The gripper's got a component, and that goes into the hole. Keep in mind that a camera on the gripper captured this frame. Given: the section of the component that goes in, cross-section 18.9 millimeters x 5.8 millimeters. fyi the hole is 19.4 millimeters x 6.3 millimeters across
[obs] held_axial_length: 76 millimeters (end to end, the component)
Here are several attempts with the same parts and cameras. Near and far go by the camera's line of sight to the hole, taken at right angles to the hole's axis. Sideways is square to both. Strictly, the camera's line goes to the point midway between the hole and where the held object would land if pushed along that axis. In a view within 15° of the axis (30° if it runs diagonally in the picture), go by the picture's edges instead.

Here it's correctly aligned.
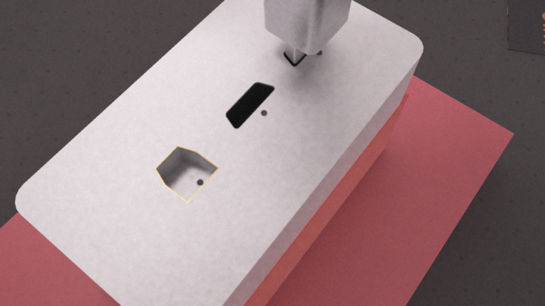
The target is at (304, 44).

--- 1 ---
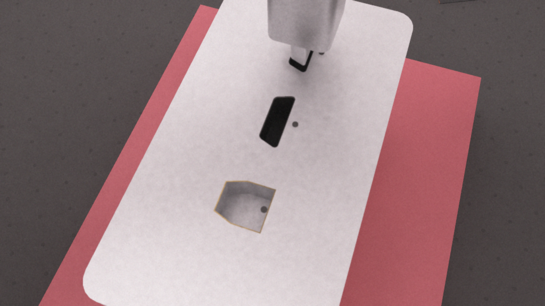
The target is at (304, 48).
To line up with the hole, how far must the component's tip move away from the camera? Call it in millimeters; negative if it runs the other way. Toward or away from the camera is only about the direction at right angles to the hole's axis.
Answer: 0

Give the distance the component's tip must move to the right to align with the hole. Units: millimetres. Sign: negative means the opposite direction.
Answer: 0

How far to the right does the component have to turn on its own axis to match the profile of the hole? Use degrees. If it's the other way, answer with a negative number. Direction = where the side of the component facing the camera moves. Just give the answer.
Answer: 0

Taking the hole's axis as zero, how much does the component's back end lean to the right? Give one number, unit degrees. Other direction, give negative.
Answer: 0

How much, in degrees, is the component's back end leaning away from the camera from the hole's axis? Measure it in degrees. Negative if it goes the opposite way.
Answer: 0

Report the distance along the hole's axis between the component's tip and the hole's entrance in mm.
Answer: 2 mm

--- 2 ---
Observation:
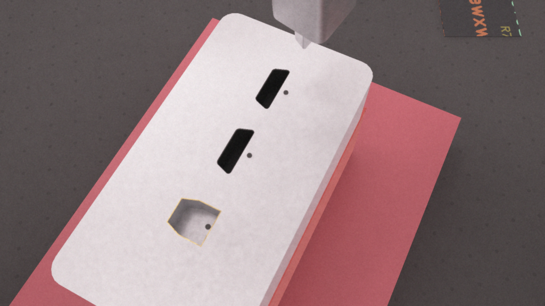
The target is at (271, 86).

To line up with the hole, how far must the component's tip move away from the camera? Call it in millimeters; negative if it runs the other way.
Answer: -8

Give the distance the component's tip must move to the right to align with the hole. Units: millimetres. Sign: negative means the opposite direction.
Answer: -15

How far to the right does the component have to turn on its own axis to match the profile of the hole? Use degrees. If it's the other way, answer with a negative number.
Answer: 11

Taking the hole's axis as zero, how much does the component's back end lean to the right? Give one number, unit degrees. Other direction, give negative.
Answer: -2

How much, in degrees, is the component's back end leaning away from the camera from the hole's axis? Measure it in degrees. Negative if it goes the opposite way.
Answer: -5

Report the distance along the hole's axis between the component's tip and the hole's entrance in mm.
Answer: 27 mm

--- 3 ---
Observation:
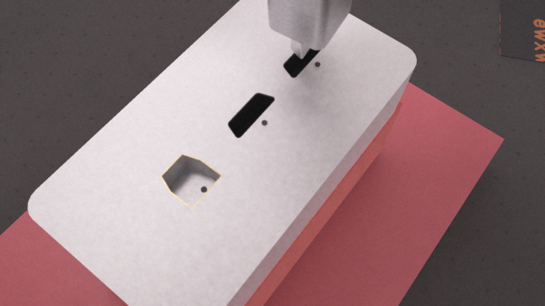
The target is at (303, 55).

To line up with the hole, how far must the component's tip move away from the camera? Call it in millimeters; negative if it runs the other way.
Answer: -2

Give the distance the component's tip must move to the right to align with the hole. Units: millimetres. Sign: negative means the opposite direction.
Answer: -1

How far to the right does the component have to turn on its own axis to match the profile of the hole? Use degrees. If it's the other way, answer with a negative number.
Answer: -6

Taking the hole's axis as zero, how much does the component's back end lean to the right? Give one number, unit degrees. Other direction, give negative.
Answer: -2

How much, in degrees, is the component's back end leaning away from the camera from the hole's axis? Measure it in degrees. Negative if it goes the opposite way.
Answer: -3

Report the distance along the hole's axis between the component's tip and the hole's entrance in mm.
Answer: 8 mm

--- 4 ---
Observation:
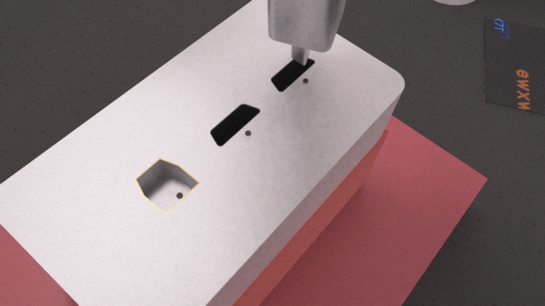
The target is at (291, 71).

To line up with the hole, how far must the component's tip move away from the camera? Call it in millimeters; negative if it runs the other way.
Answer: -5

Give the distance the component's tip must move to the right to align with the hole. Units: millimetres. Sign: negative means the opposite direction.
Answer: -3

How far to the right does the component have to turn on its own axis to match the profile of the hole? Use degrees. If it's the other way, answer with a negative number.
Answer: -22

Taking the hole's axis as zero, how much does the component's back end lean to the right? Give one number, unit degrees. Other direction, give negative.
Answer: -3

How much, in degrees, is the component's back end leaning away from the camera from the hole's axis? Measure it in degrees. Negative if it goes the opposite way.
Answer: -6

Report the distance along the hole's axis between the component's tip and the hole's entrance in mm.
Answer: 10 mm

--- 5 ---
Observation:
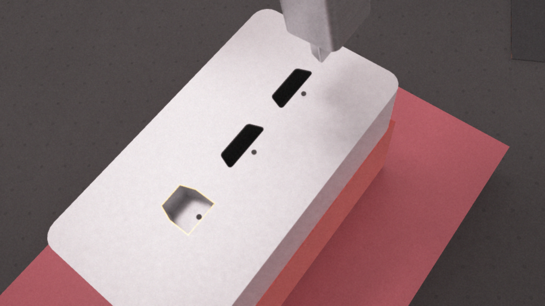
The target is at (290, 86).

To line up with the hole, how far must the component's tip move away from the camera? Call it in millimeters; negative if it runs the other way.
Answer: -2

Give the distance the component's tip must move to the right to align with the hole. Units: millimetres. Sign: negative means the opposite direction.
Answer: -15

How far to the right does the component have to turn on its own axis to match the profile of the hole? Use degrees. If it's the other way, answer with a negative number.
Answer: 0

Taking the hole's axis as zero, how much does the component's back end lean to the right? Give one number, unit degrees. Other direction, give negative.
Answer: -5

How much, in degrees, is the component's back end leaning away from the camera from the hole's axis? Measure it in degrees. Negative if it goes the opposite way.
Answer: 1

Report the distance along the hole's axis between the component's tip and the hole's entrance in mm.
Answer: 23 mm

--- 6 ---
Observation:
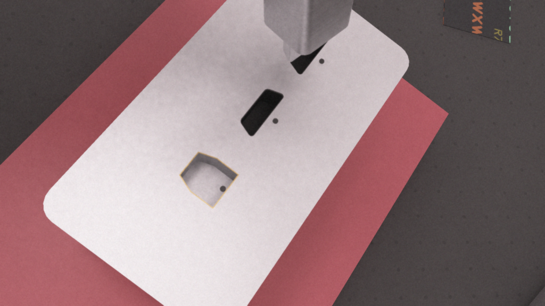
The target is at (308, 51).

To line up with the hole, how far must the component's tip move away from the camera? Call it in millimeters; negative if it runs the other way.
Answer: 5

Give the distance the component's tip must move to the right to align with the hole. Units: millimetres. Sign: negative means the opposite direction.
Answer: 2

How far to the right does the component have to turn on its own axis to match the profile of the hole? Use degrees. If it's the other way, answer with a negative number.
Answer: 15

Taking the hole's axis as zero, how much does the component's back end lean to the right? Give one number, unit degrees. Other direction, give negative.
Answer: -16

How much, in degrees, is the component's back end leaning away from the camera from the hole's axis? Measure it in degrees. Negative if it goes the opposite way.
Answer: 4

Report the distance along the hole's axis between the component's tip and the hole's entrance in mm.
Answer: 11 mm

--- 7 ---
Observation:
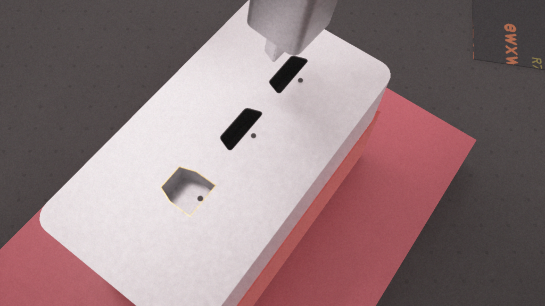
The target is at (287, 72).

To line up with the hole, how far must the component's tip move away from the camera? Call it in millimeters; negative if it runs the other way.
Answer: 5

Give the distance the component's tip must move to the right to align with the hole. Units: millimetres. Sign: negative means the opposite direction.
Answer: 2

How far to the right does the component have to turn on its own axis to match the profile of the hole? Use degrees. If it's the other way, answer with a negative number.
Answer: 1

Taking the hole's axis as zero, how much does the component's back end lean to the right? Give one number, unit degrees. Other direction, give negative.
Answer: 7

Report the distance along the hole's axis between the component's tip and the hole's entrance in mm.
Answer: 24 mm
